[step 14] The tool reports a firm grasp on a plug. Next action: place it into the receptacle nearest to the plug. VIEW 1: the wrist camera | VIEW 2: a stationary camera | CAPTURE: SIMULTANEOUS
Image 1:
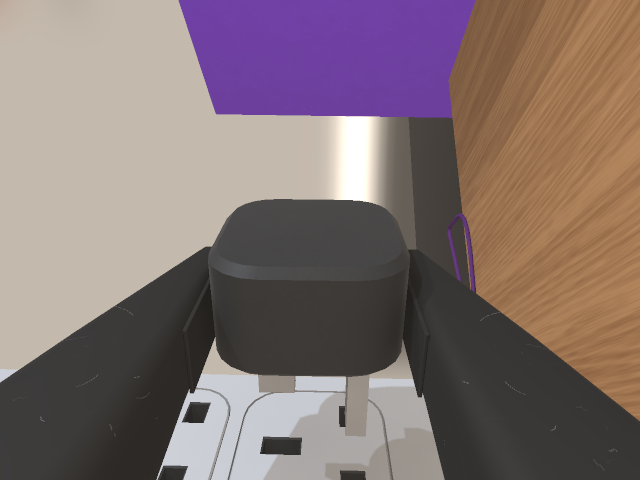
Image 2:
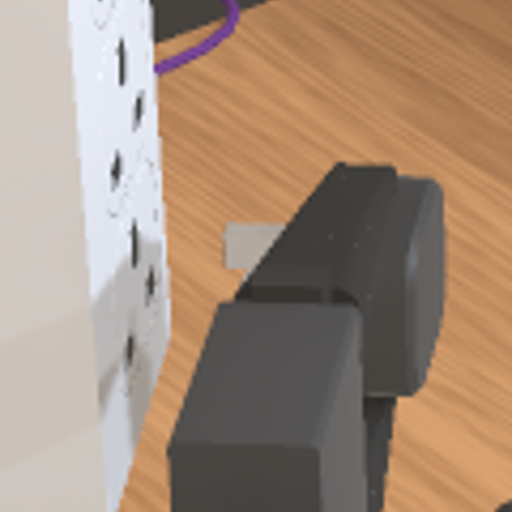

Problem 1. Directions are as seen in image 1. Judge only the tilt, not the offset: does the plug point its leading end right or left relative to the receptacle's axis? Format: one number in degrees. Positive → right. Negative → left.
0

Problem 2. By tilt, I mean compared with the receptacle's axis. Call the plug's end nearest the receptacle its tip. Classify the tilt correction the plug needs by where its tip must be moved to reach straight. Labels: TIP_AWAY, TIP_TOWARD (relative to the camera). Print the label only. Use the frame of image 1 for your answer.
TIP_TOWARD

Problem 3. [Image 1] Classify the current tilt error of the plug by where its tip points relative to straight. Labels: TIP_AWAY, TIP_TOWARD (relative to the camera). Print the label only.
TIP_AWAY

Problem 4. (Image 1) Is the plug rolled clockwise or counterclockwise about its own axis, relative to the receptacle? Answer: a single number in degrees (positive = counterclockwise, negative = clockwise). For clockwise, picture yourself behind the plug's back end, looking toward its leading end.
1
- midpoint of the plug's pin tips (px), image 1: [310, 388]
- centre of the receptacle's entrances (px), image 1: [312, 446]
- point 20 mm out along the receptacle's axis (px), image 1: [312, 377]
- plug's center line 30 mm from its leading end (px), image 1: [310, 272]
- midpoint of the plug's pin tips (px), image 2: [227, 277]
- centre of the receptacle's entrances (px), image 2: [137, 276]
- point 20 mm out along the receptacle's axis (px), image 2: [241, 277]
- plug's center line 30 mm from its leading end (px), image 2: [380, 284]
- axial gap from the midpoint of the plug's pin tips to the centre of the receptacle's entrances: 17 mm
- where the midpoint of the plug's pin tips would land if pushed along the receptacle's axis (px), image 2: [136, 276]
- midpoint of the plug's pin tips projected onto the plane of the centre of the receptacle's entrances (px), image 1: [310, 449]

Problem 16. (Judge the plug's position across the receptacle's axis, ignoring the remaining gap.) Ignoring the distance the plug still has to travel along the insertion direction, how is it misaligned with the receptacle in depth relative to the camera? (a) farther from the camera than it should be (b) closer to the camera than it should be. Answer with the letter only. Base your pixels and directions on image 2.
b

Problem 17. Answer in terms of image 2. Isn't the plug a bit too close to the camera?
Yes

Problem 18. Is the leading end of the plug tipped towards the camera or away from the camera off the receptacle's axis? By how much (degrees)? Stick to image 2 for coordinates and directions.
away, 3 degrees

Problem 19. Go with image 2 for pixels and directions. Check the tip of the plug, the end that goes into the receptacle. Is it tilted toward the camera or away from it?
Away from it
